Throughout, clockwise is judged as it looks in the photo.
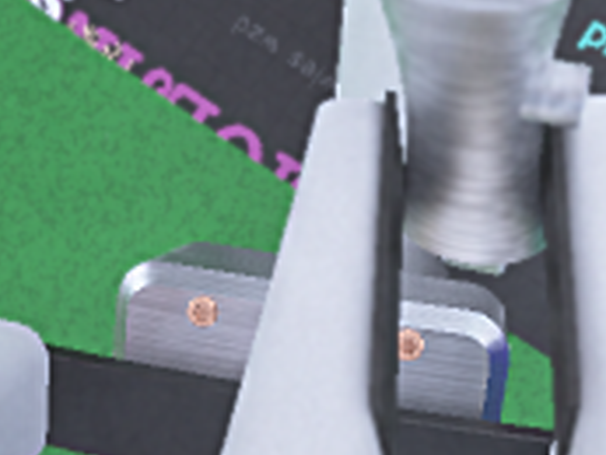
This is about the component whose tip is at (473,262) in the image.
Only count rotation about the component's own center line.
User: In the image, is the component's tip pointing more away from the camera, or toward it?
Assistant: Away
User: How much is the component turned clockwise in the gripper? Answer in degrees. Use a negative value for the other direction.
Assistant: 13.9
